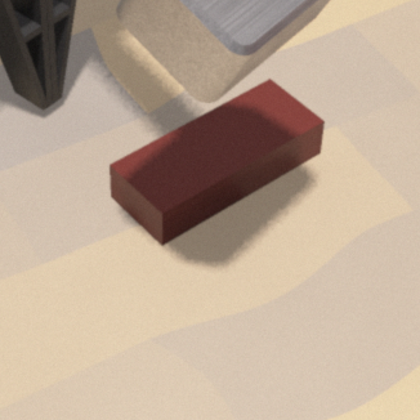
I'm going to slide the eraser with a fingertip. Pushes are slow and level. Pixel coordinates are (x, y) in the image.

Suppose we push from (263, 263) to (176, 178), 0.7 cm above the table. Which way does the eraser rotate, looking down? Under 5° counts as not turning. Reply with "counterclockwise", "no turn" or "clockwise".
clockwise
